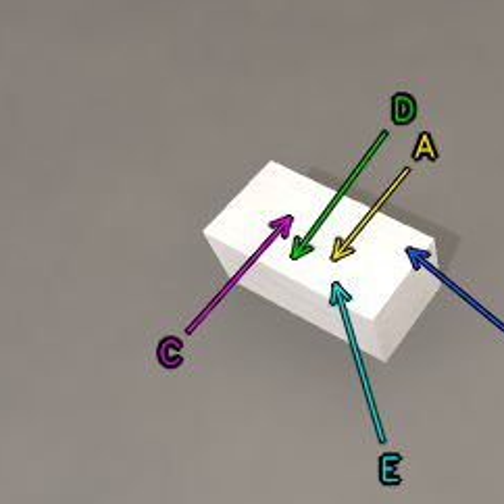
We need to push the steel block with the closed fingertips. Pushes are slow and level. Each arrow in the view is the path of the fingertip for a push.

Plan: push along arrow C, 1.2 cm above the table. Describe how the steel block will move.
It slides, and turns clockwise by about 45° (seen from above).
